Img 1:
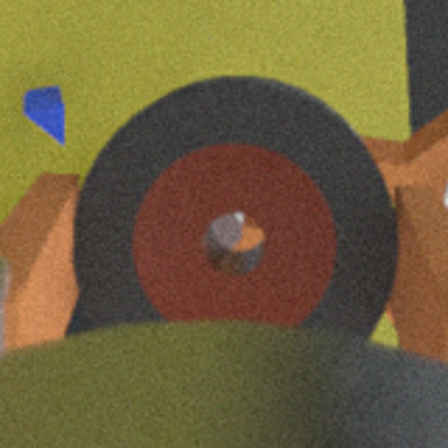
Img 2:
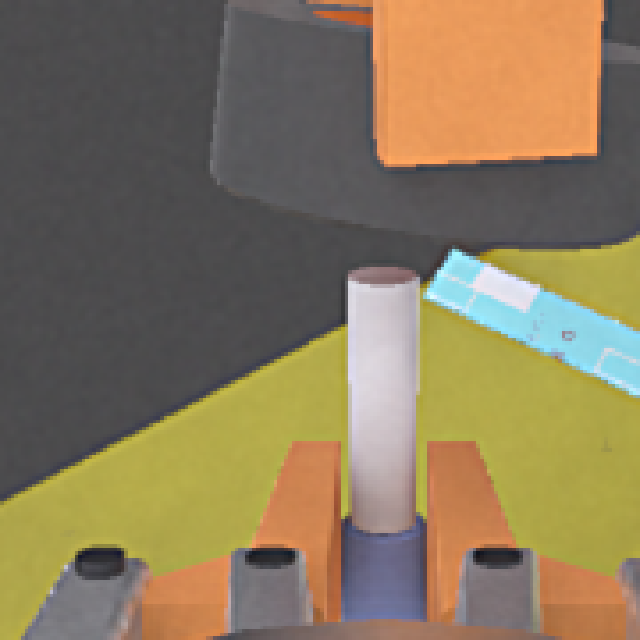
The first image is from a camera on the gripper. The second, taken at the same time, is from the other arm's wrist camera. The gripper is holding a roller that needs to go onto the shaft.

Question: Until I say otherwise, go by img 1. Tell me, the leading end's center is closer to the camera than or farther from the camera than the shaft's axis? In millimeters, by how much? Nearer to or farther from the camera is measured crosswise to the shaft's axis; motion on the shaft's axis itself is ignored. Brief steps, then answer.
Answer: Img 1: leading end at [239, 222], shaft at [219, 230]
Img 2: leading end at [427, 199], shaft at [382, 276]
Let g be the gap along the axis, d the offset away from img 1's camera, and s the offset to the right in img 1
s ≈ 3.2 mm
In img 1 it looks -1.4 mm out along the axis: 0.31 g + 0.95 d - 0.02 s = -1.4
In img 2 it looks 8.3 mm out along the axis: 0.96 g - 0.04 d - 0.28 s = 8.3
Solving: g = 9.4 mm, d = -4.5 mm
So: closer, 4.5 mm
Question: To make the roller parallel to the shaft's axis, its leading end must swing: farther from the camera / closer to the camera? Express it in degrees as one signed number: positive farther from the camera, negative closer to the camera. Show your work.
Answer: Leading end at [239, 222]
10 mm back along its center line: [236, 234]
If it were straight, that would be at [238, 243]
The difference has a component of 8.6 px closer to the camera
At about 6.32 px/mm, that's 8.6 / 6.32 = 1.4 mm
Its rear end leans asin(1.4 / 10) = 8° that way, so its leading end points farther from the camera
So: -8
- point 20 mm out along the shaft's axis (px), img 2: [381, 99]
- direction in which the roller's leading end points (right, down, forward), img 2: [-0.12, 0.97, 0.21]
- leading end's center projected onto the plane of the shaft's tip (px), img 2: [426, 282]
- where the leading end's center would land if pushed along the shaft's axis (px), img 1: [239, 205]
